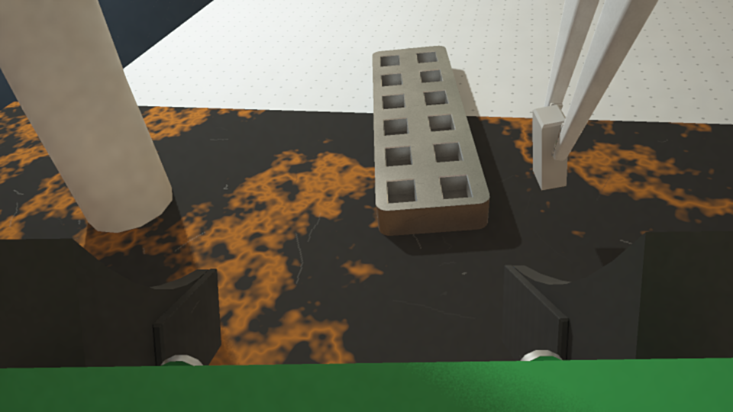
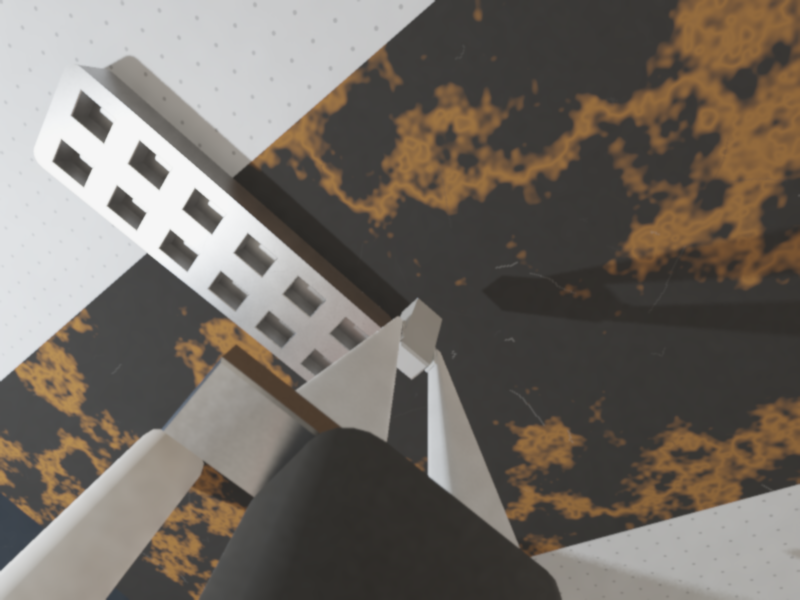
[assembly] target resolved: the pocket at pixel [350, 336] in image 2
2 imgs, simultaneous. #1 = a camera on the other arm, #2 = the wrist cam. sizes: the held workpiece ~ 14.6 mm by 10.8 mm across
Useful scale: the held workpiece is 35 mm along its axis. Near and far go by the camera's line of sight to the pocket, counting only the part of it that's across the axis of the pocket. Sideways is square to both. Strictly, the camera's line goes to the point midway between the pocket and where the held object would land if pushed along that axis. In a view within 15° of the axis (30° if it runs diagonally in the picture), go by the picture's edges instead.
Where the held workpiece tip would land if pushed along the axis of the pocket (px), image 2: (425, 304)
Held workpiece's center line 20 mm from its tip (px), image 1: (549, 144)
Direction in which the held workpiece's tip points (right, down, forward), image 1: [0.22, 0.73, 0.64]
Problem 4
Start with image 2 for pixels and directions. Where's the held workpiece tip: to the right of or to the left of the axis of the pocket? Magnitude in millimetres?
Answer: Right, 27 mm
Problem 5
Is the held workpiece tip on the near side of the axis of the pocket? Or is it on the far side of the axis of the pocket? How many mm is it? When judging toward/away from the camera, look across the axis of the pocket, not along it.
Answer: Near side, 33 mm
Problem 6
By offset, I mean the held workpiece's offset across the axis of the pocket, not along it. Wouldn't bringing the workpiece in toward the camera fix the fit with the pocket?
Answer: No
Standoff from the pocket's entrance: 11 mm
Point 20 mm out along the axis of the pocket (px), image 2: (339, 357)
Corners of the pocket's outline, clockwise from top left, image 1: (439, 176), (466, 174), (472, 196), (443, 198)
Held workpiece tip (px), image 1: (549, 179)
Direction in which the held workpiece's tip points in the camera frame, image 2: [0.22, -0.48, 0.85]
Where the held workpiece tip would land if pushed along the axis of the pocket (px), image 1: (546, 198)
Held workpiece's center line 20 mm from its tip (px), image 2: (413, 339)
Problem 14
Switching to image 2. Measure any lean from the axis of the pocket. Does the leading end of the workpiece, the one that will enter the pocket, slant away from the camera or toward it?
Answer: toward
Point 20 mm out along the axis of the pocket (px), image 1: (455, 153)
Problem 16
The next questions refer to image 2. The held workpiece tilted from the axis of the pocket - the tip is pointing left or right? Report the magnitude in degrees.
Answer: Right, 1°
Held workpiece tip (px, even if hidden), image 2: (422, 314)
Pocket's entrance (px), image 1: (455, 186)
